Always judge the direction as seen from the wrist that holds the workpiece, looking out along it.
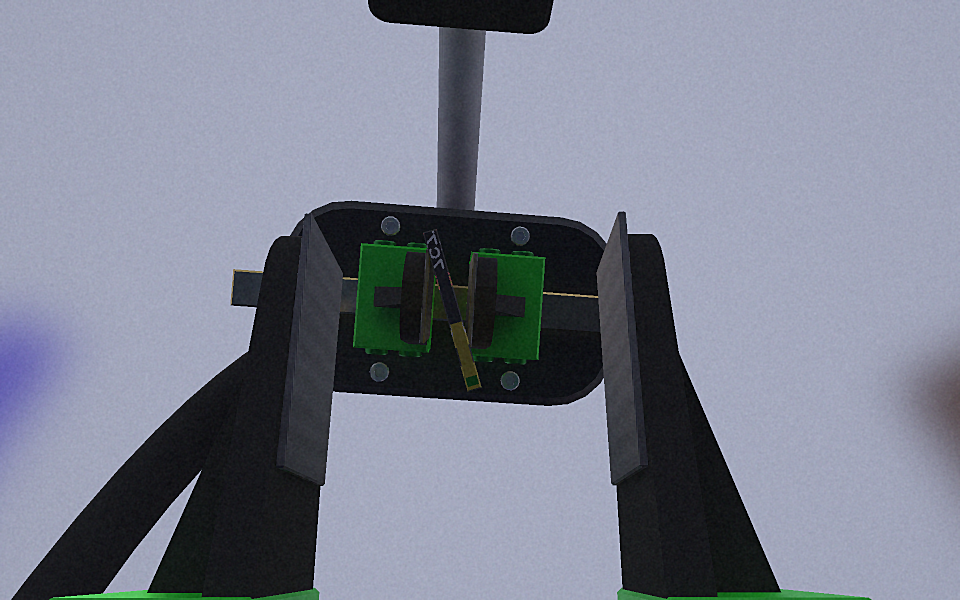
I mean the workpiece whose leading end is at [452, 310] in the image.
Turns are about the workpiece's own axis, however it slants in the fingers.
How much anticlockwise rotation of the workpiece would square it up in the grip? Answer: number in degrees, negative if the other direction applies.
20
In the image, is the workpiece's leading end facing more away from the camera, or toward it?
Toward
